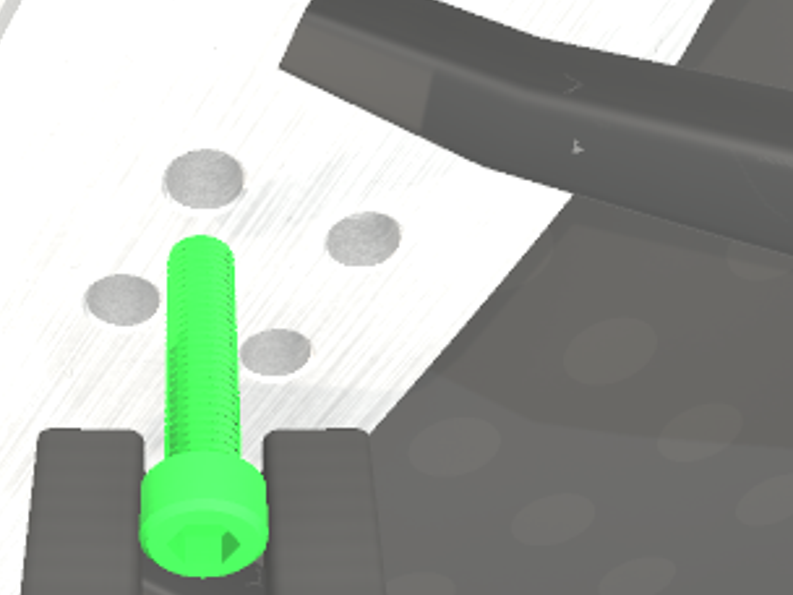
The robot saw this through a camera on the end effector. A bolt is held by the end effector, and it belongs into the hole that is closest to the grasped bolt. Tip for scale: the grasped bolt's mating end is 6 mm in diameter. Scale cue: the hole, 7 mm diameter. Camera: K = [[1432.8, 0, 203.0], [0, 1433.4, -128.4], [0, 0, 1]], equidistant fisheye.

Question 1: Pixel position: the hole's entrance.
(205, 183)
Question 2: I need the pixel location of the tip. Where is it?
(200, 258)
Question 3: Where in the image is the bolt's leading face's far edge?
(201, 282)
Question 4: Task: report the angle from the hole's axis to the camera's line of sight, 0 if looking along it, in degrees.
39 deg
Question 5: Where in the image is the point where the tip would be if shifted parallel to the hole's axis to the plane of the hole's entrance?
(199, 230)
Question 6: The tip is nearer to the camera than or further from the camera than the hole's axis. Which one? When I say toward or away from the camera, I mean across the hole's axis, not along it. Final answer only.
Further
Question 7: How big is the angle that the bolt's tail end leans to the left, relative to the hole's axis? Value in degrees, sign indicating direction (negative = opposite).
1
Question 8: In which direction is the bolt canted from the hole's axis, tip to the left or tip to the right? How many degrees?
Right, 1 deg
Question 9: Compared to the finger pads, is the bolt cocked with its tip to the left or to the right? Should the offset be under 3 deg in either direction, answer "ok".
ok
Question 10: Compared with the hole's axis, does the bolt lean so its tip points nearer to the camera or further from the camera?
Further
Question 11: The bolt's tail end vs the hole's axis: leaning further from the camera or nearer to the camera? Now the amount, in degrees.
Nearer, 2 deg
